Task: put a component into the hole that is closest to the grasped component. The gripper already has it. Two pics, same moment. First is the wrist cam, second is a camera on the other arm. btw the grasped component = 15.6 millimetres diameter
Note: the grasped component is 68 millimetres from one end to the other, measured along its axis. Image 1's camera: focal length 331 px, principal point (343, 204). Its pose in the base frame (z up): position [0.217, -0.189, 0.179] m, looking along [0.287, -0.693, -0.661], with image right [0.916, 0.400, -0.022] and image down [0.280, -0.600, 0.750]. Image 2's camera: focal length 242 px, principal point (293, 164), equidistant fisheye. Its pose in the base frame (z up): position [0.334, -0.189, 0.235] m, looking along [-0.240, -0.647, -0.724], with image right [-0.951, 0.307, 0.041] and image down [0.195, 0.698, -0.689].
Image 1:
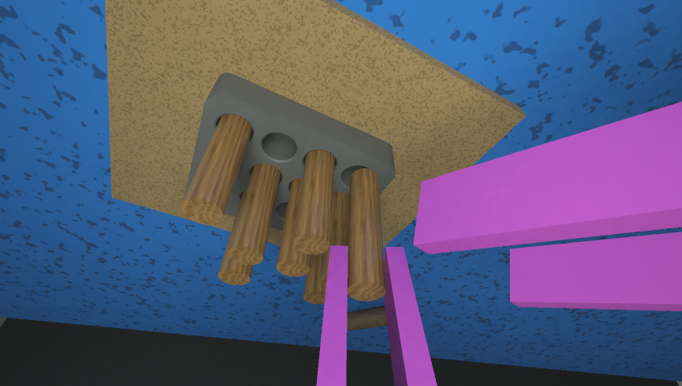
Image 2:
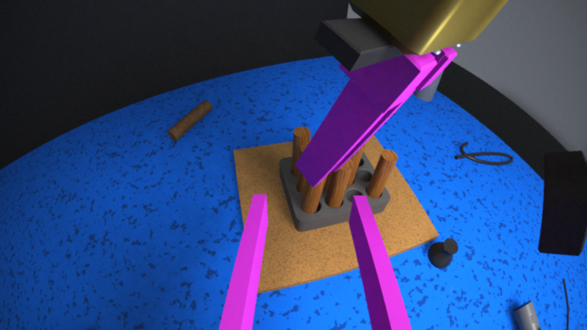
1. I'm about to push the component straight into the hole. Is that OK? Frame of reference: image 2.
Not yet. Tilt the component's rear end 2.8° to the left, pivoting on its tip. Shift the component 2.4 mm to the right and 3.1 mm further from the camera. Then guide it straight in.
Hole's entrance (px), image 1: (357, 178)
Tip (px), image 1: (364, 179)
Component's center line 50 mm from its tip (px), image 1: (365, 254)
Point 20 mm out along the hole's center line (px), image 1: (357, 206)
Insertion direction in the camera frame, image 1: [0.02, -0.75, 0.66]
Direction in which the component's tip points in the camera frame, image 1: [0.03, -0.71, 0.70]
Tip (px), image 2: (308, 206)
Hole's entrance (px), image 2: (311, 204)
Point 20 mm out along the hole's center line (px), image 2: (314, 191)
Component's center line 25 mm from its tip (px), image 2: (312, 191)
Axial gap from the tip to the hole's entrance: 0.6 mm
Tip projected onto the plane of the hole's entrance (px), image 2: (308, 207)
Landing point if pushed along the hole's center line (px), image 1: (364, 178)
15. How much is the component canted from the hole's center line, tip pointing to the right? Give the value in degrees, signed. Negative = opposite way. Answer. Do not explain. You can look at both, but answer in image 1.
+0.5
